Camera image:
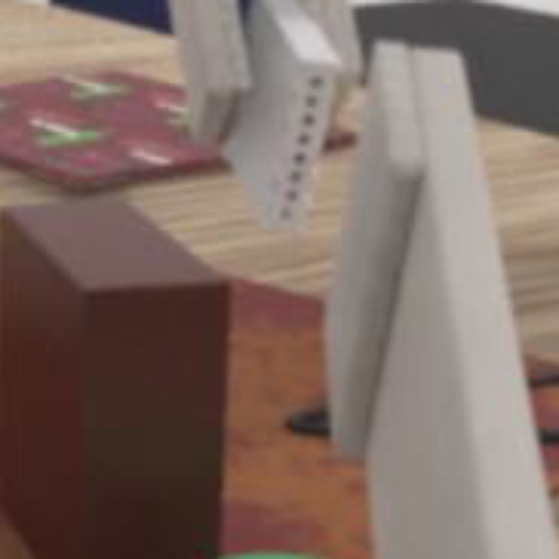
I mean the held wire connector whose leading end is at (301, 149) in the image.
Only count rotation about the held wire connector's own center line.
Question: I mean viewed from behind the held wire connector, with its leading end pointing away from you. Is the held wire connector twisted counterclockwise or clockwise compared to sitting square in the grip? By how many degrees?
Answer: 14° counterclockwise
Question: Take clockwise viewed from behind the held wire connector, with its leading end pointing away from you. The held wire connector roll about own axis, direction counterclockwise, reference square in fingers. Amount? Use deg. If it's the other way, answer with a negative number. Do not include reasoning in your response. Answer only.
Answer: +14
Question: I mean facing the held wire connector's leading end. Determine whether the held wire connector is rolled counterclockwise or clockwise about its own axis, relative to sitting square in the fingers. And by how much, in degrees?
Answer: 14° clockwise
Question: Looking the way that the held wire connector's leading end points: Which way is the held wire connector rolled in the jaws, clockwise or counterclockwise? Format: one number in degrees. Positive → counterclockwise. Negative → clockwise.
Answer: +14
